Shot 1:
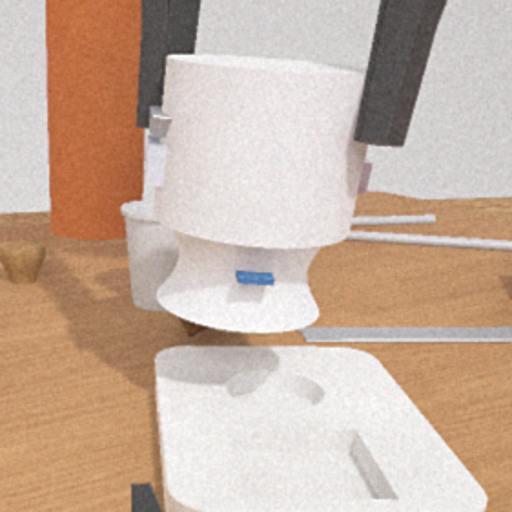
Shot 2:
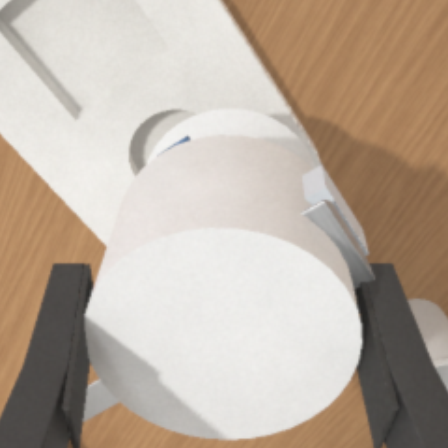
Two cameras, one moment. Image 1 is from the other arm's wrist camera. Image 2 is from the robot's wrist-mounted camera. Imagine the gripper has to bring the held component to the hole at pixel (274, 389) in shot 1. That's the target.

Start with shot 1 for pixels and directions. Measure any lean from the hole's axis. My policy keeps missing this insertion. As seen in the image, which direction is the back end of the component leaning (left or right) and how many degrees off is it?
Right, 4.1 degrees
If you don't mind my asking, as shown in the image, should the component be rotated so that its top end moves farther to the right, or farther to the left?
Its top end should move 4.1° farther to the left.
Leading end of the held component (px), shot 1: (233, 322)
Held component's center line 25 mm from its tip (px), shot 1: (245, 245)
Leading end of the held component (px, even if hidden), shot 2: (230, 182)
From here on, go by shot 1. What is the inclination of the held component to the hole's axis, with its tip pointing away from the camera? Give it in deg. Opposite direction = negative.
2.0
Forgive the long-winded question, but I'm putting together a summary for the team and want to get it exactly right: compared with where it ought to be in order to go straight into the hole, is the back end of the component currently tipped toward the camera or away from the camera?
Toward
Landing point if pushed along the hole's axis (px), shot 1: (228, 377)
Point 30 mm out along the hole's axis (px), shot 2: (175, 201)
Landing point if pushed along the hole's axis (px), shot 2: (227, 155)
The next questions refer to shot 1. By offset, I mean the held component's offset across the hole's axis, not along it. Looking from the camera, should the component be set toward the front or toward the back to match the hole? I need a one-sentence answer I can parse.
It should be set toward the front.
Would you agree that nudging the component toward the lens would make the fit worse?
No
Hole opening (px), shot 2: (176, 156)
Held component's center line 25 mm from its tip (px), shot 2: (227, 225)
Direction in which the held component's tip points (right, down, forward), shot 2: [0.08, -0.62, 0.78]
